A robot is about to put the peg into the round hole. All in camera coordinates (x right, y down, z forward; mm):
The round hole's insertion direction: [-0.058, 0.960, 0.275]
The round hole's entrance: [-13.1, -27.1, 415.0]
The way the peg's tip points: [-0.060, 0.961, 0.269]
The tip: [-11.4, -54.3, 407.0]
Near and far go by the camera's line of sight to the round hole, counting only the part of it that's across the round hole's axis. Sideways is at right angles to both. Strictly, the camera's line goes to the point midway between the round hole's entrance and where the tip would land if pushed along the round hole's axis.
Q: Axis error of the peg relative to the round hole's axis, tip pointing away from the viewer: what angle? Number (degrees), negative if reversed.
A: 0
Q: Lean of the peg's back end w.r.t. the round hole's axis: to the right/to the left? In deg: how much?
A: 0°
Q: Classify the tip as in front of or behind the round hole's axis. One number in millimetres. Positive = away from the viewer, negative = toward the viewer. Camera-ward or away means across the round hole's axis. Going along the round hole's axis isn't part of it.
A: -0.2
